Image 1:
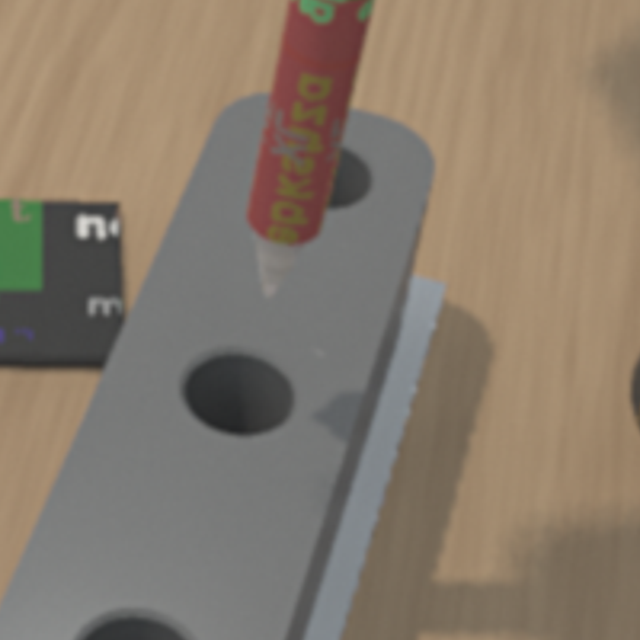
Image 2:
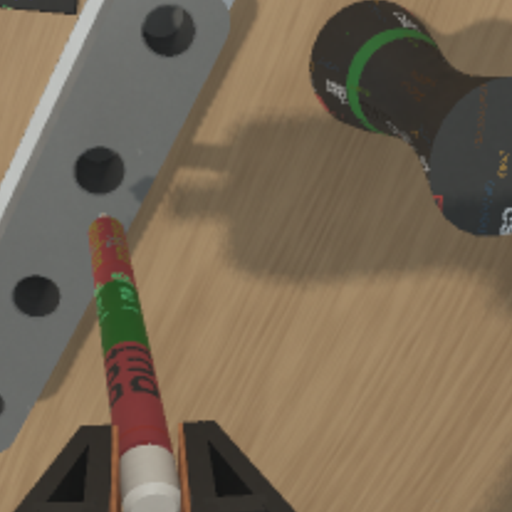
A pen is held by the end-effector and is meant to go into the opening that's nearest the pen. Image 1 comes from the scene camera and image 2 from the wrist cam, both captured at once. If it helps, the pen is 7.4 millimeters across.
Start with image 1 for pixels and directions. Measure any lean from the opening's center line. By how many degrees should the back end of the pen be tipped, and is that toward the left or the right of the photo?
2°, toward the left.
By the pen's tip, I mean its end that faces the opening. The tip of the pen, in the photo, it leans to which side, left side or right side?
left
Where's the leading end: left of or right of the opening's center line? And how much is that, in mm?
Right, 1 mm
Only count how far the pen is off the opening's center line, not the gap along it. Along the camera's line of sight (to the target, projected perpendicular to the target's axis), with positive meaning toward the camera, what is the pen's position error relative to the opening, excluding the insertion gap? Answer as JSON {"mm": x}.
{"mm": 3}
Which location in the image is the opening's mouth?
[239, 390]
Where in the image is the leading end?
[268, 295]
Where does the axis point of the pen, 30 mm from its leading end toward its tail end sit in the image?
[319, 58]
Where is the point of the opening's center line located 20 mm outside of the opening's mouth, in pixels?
[260, 255]
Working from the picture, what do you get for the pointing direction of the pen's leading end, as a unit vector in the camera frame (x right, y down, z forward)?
[-0.13, 0.71, 0.69]
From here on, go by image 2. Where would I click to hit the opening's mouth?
[99, 172]
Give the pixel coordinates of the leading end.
[102, 214]
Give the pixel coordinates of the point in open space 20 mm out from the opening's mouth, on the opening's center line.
[101, 203]
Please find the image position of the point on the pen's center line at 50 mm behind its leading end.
[122, 328]
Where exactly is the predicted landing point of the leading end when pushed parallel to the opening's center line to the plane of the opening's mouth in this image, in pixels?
[101, 185]
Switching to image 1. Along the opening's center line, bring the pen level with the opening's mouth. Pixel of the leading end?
[249, 414]
